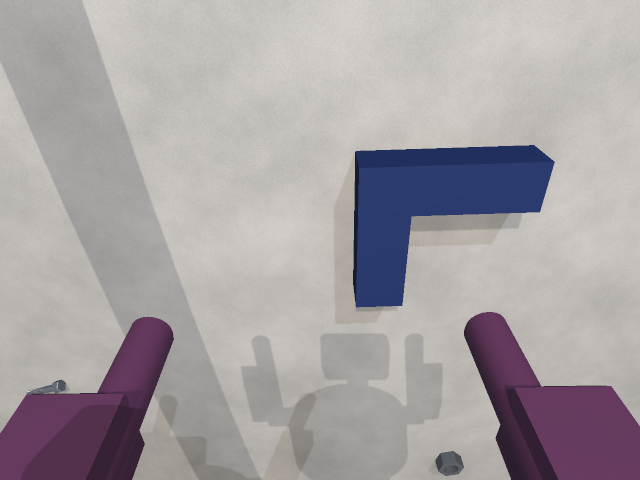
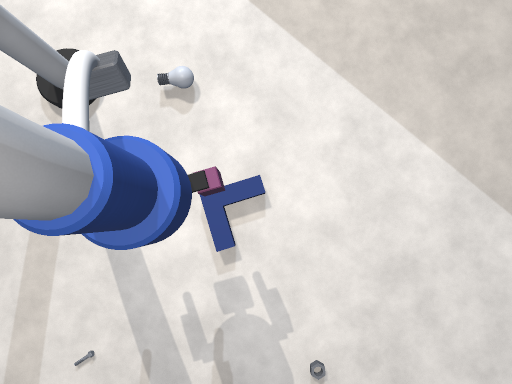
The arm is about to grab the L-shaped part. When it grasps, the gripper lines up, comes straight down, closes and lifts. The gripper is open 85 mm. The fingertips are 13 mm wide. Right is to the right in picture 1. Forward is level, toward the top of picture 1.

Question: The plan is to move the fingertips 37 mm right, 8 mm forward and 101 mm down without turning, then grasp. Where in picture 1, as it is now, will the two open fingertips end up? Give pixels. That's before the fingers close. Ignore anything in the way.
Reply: (304, 167) and (479, 165)

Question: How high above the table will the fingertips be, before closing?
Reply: 12 mm

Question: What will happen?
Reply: A finger hits the L-shaped part on the way in.

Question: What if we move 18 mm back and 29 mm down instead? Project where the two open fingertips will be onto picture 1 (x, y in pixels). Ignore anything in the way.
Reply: (205, 311) and (432, 308)

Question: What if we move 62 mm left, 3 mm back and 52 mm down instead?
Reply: (56, 242) and (269, 240)

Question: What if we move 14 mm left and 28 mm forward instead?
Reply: (97, 252) and (430, 248)

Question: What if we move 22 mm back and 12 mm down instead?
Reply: (195, 352) and (441, 348)

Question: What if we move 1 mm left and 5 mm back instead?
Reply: (173, 344) and (457, 340)

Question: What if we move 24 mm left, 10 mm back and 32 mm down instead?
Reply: (138, 287) and (368, 284)

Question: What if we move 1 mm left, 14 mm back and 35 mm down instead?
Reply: (203, 291) and (427, 288)

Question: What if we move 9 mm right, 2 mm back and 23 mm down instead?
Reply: (219, 287) and (468, 283)
